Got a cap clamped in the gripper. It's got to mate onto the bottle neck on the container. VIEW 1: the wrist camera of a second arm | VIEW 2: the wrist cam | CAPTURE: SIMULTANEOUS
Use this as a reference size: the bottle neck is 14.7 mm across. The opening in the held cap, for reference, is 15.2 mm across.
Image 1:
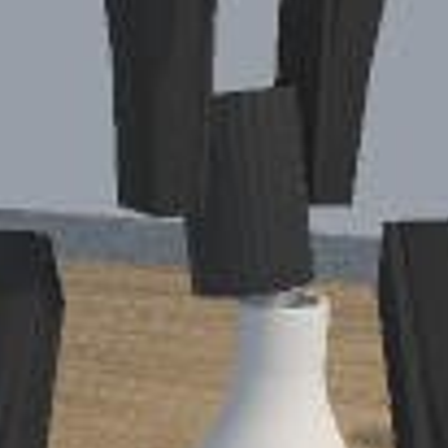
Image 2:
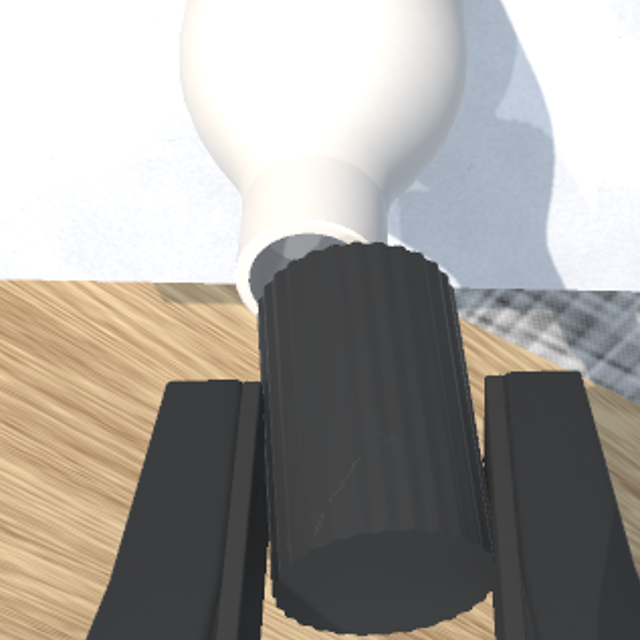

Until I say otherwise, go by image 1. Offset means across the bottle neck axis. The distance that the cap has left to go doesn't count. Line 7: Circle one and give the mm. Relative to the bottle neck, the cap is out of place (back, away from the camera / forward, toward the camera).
Forward, toward the camera, 1.2 mm

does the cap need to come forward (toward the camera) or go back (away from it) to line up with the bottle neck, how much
back, 1.2 mm

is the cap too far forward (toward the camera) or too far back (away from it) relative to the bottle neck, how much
too far forward, 1.2 mm

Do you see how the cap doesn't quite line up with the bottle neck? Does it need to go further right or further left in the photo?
It needs to go further right.

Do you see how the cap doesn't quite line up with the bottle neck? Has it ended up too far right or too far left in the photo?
It's ended up too far left.

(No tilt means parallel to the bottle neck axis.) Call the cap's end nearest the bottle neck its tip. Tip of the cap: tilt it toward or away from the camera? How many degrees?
Away, 4°

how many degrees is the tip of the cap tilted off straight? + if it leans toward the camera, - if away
+4°

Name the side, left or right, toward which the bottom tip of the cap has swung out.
right

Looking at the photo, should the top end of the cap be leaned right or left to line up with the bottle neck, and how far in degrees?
Right, 10°

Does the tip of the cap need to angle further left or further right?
Further left
